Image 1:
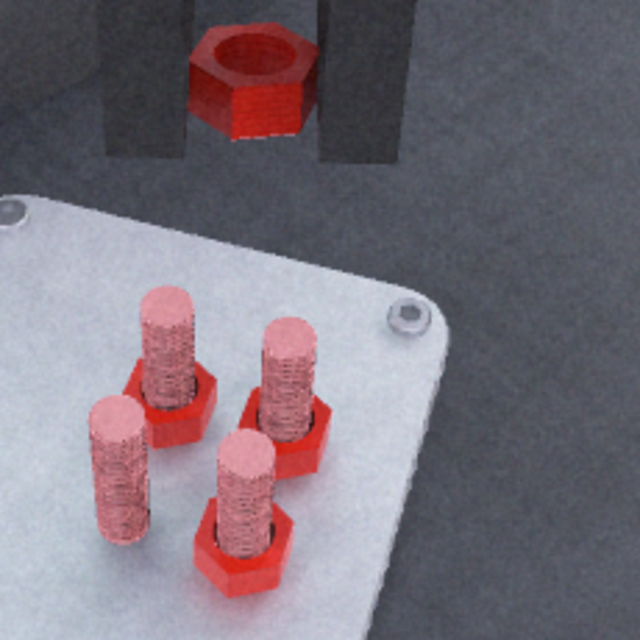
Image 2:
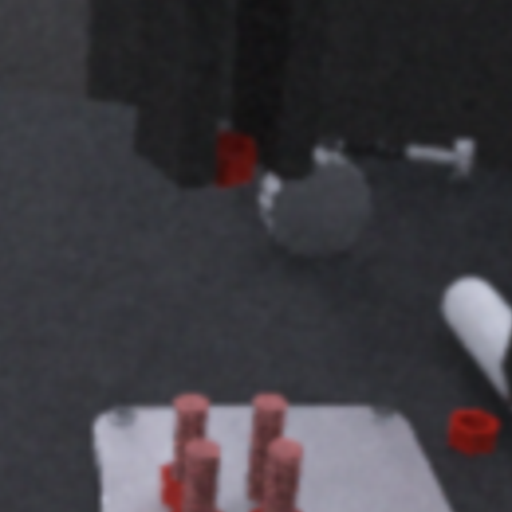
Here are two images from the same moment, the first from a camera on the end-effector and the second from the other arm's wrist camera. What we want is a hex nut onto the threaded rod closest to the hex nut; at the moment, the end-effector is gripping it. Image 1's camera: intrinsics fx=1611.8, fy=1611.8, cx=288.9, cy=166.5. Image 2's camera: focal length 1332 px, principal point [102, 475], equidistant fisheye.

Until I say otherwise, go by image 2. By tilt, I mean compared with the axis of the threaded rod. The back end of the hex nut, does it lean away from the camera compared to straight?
No

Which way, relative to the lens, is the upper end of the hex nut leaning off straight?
Toward the lens

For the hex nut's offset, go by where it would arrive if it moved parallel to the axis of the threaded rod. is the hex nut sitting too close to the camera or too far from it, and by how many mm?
too close to the camera, 3 mm

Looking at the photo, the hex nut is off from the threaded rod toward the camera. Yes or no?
Yes

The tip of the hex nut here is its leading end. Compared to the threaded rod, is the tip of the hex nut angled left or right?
Left.

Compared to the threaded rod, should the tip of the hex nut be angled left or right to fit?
Right.

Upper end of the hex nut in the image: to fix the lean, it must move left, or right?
left

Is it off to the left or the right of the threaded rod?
right

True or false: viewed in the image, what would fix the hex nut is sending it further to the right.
False
